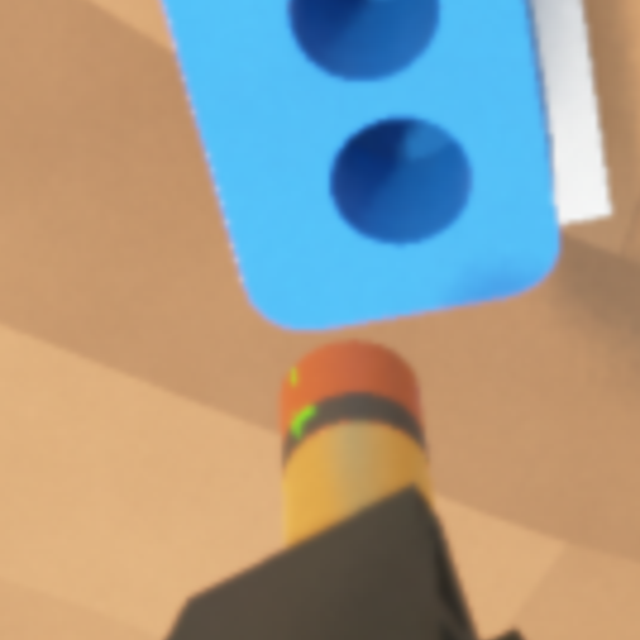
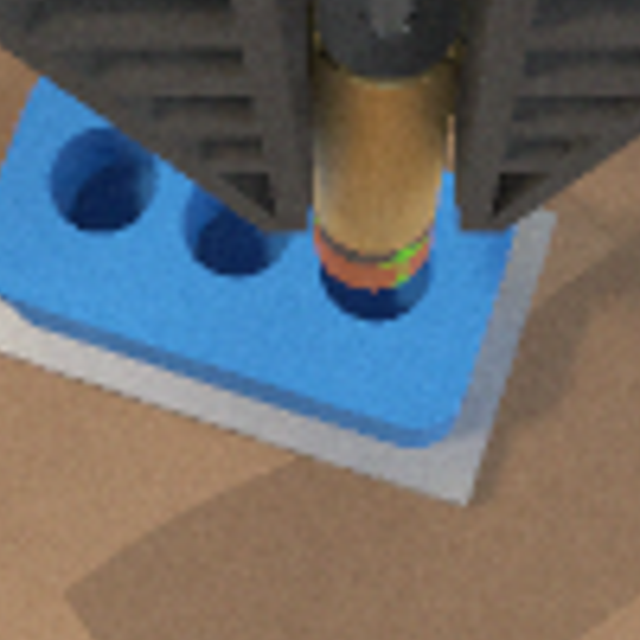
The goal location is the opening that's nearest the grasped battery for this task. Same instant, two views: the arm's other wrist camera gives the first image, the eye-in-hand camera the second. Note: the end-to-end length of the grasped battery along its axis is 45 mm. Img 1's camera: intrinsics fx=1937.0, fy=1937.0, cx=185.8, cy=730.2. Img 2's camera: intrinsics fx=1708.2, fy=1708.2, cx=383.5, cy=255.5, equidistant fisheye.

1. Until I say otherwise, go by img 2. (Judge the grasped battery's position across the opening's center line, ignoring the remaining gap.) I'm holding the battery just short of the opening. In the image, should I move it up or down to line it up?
up
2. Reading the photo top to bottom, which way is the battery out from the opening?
Toward the bottom
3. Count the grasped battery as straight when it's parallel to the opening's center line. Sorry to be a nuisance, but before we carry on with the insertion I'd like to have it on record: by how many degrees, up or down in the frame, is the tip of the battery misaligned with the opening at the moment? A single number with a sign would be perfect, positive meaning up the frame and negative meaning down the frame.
-5°
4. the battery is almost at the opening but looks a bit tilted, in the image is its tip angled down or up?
its tip is angled down.
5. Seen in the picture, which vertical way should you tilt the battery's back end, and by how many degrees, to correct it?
Down, 5°
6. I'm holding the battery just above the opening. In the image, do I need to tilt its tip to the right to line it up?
Yes
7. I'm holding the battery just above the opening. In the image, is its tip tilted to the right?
No
